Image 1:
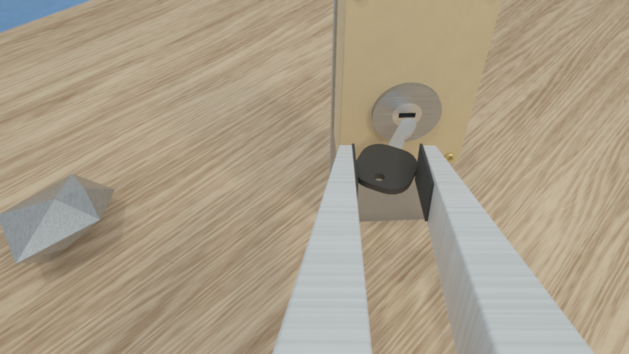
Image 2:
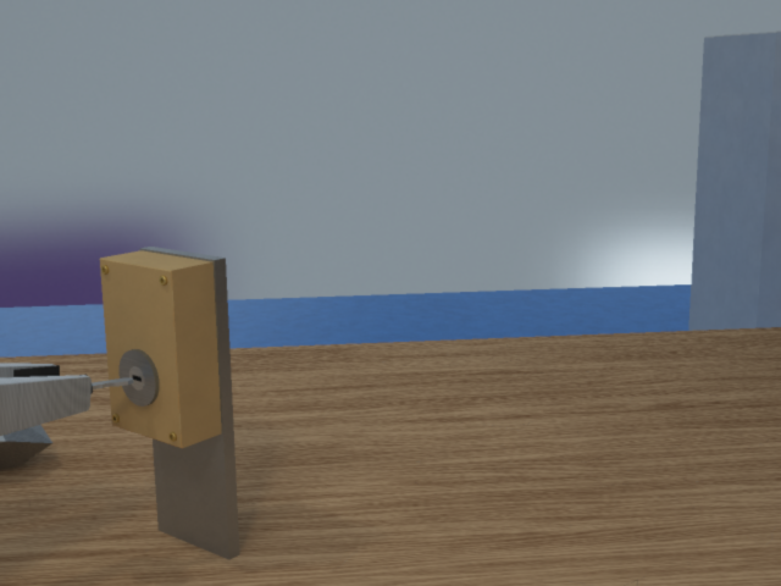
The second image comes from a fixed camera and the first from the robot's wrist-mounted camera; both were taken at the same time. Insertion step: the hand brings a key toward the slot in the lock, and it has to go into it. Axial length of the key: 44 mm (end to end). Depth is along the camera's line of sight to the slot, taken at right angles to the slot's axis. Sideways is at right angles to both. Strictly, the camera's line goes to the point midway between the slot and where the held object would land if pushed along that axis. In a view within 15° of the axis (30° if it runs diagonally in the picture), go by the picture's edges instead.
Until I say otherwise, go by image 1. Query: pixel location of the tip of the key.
[411, 120]
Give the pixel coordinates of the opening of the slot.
[407, 115]
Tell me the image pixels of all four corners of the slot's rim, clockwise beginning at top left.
[398, 113], [415, 112], [415, 117], [398, 117]
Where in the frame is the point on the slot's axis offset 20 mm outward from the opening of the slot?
[416, 145]
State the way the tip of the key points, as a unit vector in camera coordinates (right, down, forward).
[0.43, -0.65, 0.63]
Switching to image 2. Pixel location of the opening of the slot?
[136, 378]
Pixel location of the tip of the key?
[133, 380]
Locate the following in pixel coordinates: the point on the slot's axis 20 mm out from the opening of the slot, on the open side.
[104, 387]
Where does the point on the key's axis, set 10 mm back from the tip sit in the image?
[113, 383]
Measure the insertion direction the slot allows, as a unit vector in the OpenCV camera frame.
[0.62, -0.18, 0.76]
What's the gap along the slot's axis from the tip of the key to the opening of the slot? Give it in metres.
0.0034 m
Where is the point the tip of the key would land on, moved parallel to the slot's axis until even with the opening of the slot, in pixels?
[138, 378]
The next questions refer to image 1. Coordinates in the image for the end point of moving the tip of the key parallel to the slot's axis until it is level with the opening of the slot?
[409, 115]
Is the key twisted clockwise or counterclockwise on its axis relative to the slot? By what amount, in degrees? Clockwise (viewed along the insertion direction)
0°
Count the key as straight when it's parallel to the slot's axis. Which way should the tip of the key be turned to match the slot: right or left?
Left
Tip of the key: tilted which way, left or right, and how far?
27° to the right
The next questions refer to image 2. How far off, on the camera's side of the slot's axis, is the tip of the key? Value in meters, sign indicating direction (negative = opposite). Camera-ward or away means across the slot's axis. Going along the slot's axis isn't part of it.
0.0011
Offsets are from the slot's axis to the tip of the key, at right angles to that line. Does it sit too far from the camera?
No.
